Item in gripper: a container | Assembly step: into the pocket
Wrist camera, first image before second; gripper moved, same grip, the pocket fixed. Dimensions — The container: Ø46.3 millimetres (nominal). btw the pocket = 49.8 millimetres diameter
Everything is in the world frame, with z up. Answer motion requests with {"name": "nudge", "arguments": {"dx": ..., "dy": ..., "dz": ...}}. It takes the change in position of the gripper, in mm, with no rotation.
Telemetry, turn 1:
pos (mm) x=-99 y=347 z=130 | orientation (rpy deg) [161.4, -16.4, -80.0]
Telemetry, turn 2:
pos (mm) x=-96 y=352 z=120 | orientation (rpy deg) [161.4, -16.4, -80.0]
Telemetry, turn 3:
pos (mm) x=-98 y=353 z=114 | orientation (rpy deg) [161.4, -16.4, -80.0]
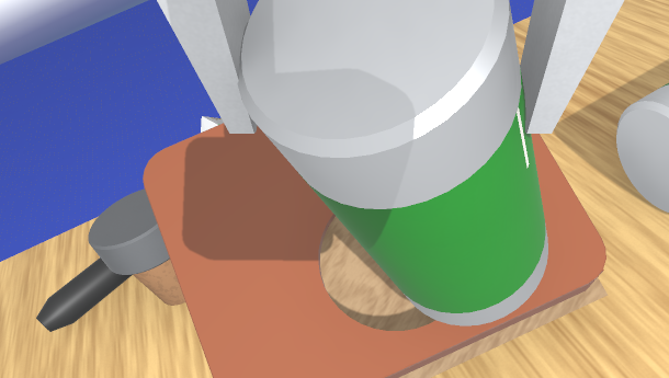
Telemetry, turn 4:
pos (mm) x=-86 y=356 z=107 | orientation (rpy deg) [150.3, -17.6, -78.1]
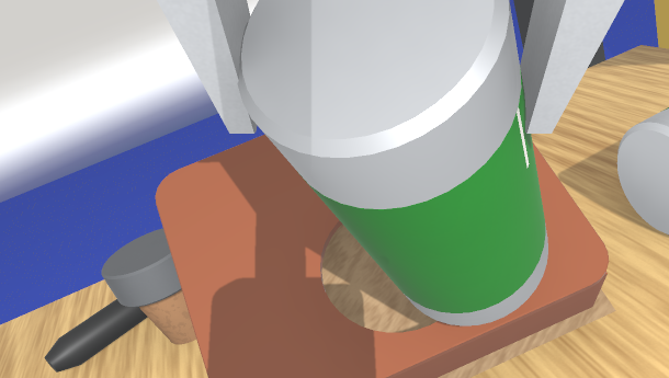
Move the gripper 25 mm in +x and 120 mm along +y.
{"name": "nudge", "arguments": {"dx": 25, "dy": 120, "dz": 0}}
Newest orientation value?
[150.3, -17.6, -78.1]
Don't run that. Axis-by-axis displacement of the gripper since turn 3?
x=12 y=3 z=-7
